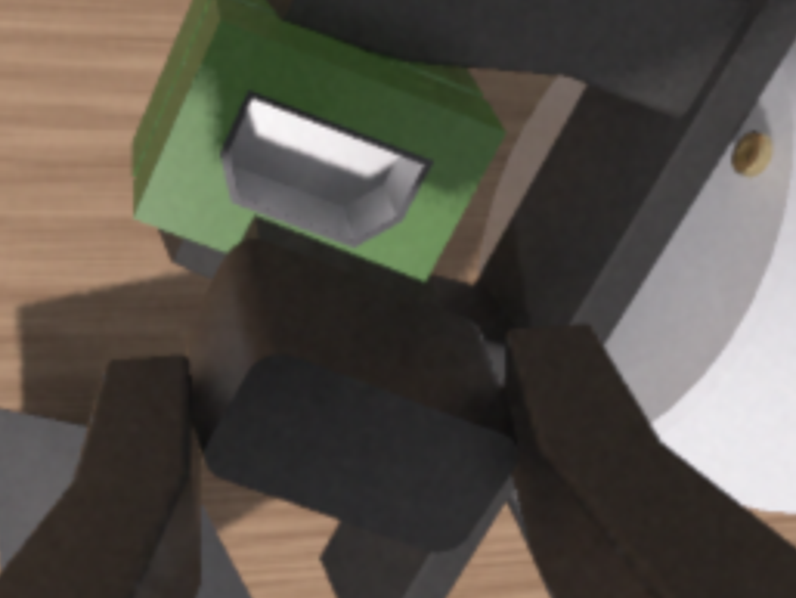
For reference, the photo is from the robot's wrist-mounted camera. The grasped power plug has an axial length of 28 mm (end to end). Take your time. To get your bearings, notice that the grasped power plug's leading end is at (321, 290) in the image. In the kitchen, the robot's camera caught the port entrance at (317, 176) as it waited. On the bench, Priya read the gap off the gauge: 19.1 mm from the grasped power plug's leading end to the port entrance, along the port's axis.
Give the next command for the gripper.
Swing the grasped power plug's back end 2° nearer to the camera, pivoting on its leading end. Move the grasped power plug 2.6 mm to the right and 3.1 mm nearer to the camera. Then push it straight in.
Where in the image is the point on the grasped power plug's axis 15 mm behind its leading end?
(341, 374)
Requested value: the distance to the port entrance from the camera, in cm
16.4 cm
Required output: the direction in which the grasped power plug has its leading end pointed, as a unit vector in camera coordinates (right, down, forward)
[0.00, -0.53, 0.85]
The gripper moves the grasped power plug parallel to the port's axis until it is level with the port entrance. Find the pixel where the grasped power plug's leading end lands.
(300, 209)
